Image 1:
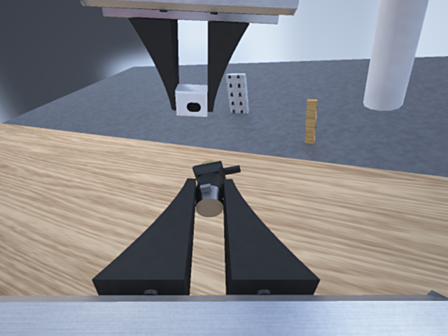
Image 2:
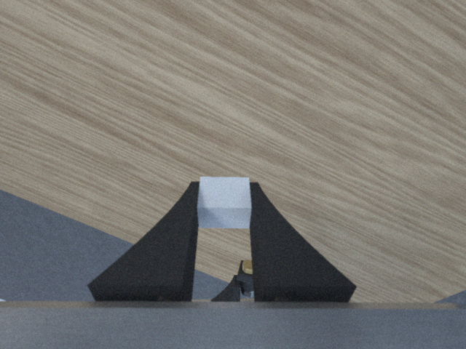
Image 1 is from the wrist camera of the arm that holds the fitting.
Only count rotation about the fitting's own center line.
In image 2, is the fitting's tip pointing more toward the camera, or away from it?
toward

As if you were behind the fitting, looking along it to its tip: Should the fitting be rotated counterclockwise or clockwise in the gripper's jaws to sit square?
clockwise

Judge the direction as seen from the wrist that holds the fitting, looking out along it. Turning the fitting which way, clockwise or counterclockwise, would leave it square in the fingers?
clockwise

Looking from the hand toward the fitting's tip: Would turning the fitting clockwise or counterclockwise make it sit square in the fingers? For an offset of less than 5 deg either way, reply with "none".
clockwise

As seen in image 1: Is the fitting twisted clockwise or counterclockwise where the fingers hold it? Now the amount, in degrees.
14.4 deg counterclockwise
